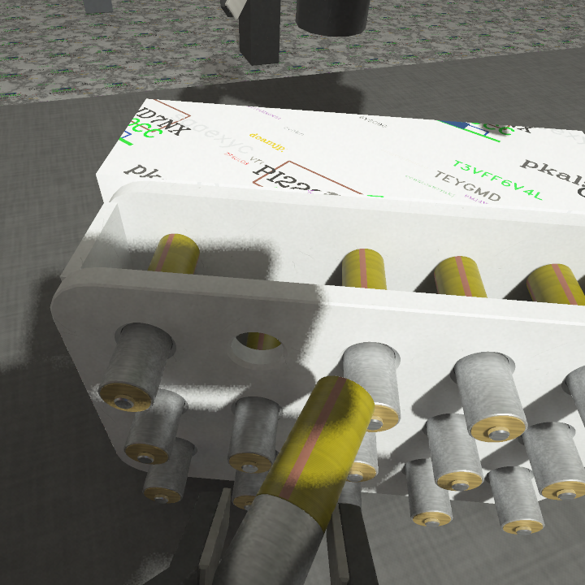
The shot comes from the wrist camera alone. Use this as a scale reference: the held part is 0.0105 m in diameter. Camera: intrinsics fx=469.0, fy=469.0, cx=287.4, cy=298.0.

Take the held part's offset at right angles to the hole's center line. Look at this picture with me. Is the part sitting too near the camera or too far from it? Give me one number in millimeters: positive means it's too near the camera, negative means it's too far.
+10 mm
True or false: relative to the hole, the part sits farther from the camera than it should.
False
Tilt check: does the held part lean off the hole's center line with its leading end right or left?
Right
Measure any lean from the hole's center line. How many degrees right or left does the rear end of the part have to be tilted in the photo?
22° right.
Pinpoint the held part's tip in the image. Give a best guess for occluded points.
(345, 396)
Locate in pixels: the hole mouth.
(256, 352)
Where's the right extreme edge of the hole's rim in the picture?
(283, 354)
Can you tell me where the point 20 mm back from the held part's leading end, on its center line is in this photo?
(294, 504)
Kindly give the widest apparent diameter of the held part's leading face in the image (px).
61
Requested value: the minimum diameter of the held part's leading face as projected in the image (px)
34
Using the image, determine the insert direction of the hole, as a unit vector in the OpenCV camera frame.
[0.07, -0.71, 0.70]
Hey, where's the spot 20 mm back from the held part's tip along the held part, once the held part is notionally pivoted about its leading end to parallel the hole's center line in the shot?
(347, 520)
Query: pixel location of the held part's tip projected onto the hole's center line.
(246, 419)
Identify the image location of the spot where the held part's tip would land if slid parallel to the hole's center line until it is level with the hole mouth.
(344, 325)
